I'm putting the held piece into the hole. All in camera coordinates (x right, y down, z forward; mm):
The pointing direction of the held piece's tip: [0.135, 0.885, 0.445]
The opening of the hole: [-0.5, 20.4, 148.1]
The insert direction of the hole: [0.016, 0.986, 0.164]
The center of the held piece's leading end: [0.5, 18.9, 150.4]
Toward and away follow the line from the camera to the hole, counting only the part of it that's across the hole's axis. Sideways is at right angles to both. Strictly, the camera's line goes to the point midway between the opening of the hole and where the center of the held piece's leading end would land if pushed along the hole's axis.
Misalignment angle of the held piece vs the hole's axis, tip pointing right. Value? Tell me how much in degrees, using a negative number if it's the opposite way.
+7

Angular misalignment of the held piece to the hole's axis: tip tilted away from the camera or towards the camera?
Away

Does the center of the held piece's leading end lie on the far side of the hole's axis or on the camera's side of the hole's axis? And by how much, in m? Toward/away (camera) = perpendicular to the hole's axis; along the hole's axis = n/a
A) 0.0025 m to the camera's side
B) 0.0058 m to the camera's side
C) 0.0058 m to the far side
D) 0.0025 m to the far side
D

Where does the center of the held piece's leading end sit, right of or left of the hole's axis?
Right
